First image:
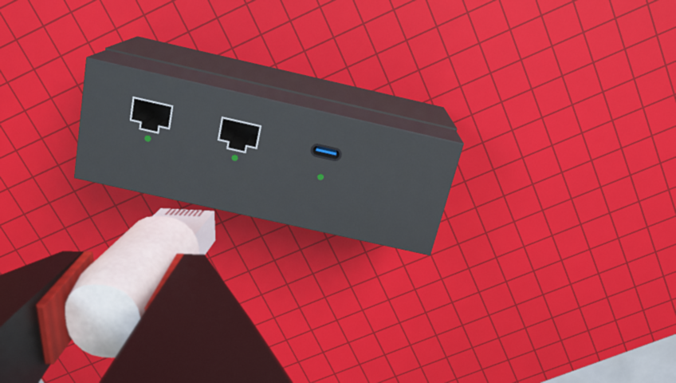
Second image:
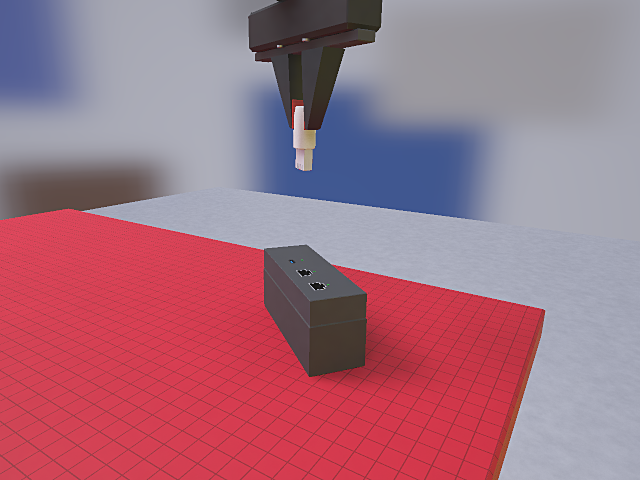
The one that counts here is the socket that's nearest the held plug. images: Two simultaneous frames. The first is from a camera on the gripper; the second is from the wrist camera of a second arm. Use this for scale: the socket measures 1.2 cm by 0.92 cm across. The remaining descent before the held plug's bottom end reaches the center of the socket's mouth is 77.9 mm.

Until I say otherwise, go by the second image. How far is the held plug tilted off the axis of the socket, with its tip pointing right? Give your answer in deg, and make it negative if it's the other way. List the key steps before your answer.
Tip at (303, 169)
20 mm back along its center line: (304, 140)
If it were straight, that would be at (303, 140)
The difference has a component of 0.7 px right
At about 1.43 px/mm, that's 0.7 / 1.43 = 0.5 mm
Its back end leans asin(0.5 / 20) = 1° that way, so its tip points left
So: -1
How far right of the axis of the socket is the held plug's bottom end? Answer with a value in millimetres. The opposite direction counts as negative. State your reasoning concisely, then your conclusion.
Tip at (303, 169), socket at (303, 272)
Gap along the axis ≈ 77.9 mm
Pushed straight in, it lands at (303, 272)
Its miss has a component of 0.4 px left
Scale that way ≈ 1.32 px/mm
Offset = 0.4 / 1.32 = 0.3 mm
So: -0.3
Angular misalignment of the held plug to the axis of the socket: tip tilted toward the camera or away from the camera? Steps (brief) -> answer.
If it were straight, the held plug would be seen about 83° from end-on
It's seen about 79° from end-on
Its back end leans 83 - 79 = 4° toward the camera, so its tip points away from the camera
So: away
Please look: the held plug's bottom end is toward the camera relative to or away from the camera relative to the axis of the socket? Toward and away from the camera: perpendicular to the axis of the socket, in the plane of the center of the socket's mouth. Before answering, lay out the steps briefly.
The second image: tip at (303, 169), socket at (303, 272)
The first image: tip at (188, 223), socket at (239, 132)
Let g be the gap along the axis, d the offset away from the second image's camera, and s the offset to the right in the second image
s ≈ -0.3 mm
In the second image it looks 73.7 mm out along the axis: 0.94 g + 0.34 d = 73.7
In the first image it looks 1.3 mm across the axis (right is positive): 1.0 d + 0.04 s = 1.3
Solving: g = 77.9 mm, d = 1.3 mm
So: away
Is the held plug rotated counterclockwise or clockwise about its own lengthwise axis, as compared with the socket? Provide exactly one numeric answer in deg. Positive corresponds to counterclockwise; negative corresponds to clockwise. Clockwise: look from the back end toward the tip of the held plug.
12
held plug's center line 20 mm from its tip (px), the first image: (155, 261)
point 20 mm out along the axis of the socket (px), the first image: (228, 149)
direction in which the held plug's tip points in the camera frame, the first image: [0.10, -0.31, 0.95]
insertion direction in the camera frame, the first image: [0.02, -0.33, 0.94]
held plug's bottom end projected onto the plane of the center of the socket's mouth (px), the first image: (243, 134)
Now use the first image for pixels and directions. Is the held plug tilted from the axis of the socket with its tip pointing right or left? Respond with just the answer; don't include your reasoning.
right
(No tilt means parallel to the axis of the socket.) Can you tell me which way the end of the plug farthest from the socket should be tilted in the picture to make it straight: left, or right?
Right
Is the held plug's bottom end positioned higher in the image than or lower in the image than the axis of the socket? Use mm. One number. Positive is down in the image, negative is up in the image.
0.4
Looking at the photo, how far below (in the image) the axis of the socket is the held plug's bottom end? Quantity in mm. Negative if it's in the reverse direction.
0.4
